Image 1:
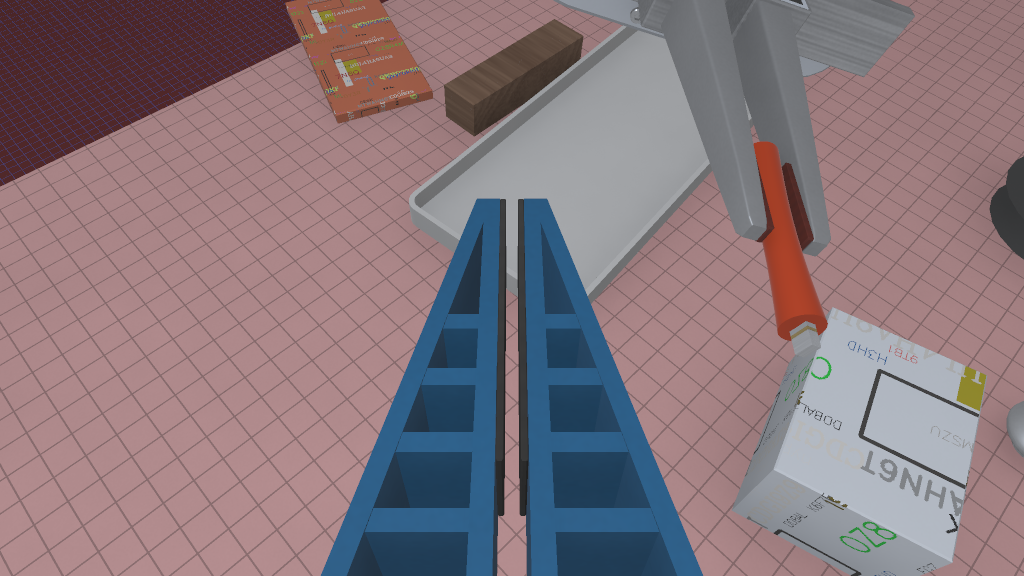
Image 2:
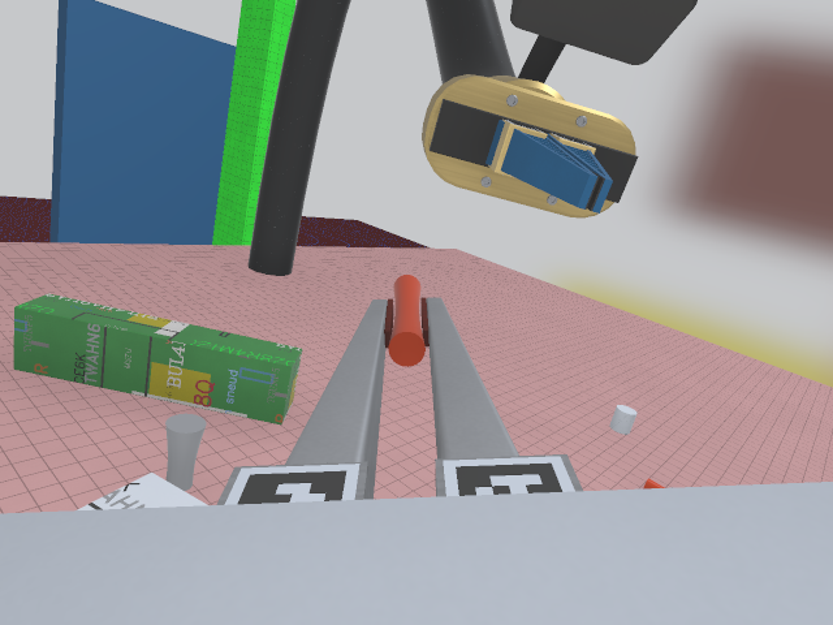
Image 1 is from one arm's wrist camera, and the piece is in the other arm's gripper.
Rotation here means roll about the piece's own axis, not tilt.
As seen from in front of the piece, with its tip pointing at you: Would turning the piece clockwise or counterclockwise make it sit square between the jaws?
counterclockwise

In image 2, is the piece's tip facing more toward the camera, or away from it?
away

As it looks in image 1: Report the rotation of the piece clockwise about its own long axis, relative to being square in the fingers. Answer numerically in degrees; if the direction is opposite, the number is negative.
9

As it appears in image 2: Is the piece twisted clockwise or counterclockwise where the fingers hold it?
counterclockwise
